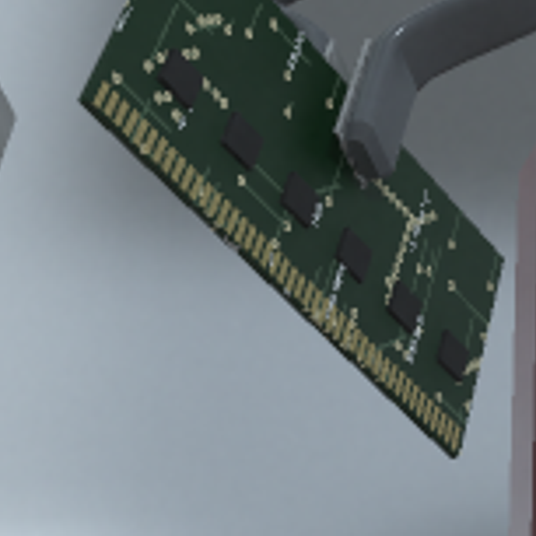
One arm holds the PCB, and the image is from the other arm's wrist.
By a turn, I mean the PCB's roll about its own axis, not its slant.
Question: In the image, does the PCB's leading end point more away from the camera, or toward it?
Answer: toward
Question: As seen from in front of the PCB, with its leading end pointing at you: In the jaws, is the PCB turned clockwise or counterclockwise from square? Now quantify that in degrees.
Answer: counterclockwise, 16 degrees
